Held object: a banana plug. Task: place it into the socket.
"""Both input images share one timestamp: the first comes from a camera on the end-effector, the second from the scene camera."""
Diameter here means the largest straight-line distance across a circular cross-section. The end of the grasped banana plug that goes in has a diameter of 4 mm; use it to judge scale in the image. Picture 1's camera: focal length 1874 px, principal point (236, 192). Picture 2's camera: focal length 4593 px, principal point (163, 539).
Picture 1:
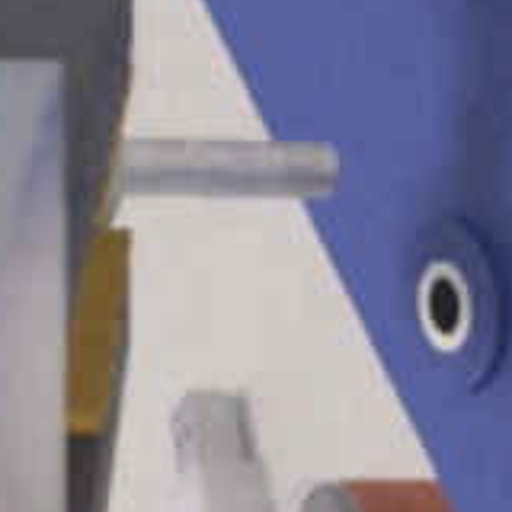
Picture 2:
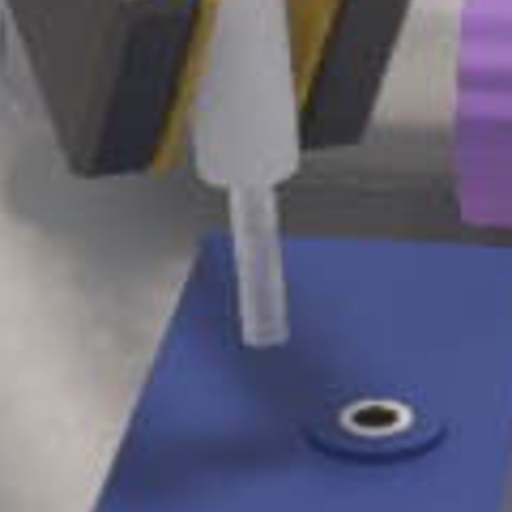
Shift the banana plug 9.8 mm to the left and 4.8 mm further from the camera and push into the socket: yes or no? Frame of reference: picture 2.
No. That move goes the wrong way. Tilt the banana plug's tail end 4 degrees to the right, pivoting on its tip. Shift the banana plug 9.8 mm to the right and 4.8 mm further from the camera. Then guide it straight in.
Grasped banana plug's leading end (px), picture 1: (330, 170)
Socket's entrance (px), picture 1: (444, 306)
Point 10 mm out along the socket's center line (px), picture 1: (328, 318)
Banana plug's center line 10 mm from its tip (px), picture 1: (204, 168)
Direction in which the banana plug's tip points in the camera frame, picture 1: [0.88, 0.01, 0.48]
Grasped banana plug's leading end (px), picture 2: (266, 341)
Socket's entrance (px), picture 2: (375, 417)
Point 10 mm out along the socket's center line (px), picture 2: (374, 321)
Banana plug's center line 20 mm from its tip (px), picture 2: (246, 145)
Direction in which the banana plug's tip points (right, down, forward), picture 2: [0.10, 0.85, 0.52]
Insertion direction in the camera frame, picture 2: [0.04, 0.87, 0.50]
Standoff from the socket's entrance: 10.7 mm
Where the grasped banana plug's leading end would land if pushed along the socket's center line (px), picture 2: (269, 444)
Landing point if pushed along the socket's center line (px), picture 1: (455, 162)
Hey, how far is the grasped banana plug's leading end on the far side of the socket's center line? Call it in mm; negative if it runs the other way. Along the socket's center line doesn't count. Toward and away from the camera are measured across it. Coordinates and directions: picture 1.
-3.1
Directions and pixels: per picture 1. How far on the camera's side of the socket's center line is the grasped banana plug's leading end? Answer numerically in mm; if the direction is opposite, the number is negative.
3.1
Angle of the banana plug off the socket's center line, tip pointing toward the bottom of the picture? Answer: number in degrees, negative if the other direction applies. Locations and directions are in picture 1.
4
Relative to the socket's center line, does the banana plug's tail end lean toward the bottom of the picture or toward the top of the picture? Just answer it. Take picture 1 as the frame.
Up
